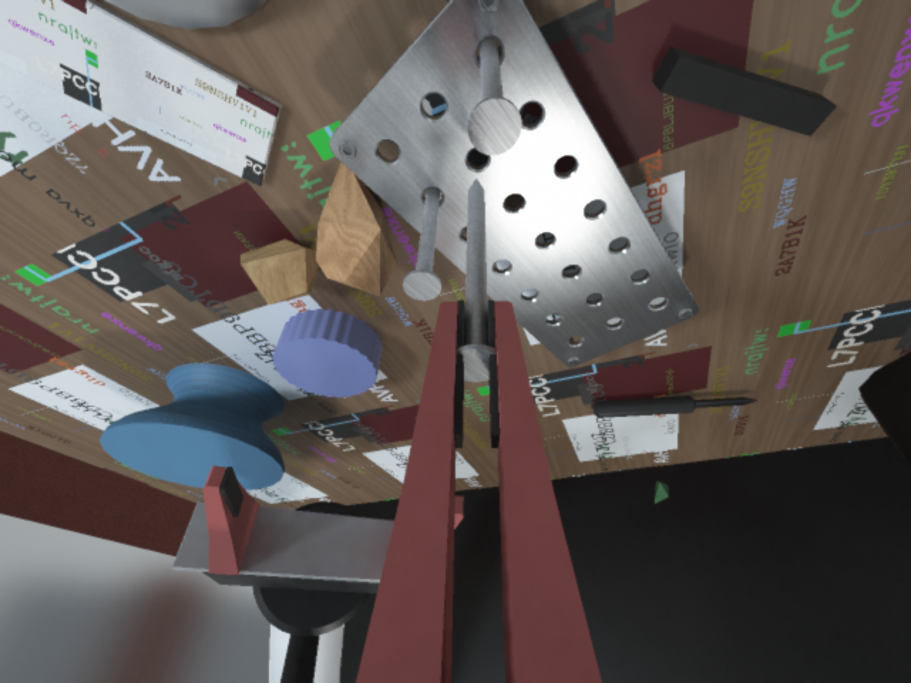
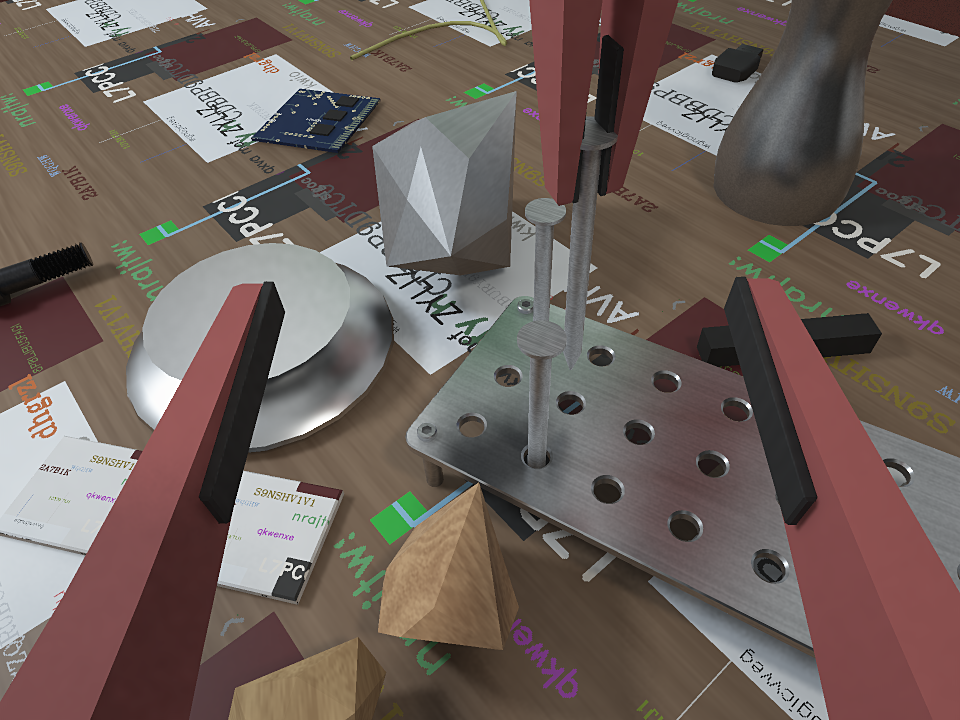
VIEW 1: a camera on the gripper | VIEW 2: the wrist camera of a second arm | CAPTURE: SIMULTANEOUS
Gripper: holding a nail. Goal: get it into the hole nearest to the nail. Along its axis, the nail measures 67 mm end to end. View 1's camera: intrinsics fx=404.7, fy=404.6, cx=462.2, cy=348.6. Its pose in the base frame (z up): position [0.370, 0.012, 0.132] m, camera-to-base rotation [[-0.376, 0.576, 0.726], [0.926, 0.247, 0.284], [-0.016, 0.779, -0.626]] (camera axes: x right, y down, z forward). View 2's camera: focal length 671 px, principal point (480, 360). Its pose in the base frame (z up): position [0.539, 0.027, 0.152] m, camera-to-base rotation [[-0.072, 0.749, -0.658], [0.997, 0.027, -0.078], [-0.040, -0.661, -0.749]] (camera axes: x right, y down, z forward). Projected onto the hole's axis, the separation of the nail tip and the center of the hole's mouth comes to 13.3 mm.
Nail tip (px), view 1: (476, 179)
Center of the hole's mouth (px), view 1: (477, 160)
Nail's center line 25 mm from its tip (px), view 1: (476, 231)
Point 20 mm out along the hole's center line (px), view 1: (478, 194)
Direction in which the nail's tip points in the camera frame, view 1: [0.02, -0.78, 0.63]
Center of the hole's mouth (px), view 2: (570, 402)
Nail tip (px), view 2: (570, 369)
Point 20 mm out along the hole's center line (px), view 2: (575, 353)
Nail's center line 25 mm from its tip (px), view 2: (576, 298)
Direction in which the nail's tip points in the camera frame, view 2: [0.05, 0.66, 0.75]
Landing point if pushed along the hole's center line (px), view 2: (567, 400)
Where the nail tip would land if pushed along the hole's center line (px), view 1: (476, 157)
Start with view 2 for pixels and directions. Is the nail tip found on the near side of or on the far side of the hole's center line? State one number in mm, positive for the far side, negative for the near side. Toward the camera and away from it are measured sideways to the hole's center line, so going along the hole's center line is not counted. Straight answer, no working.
0.5
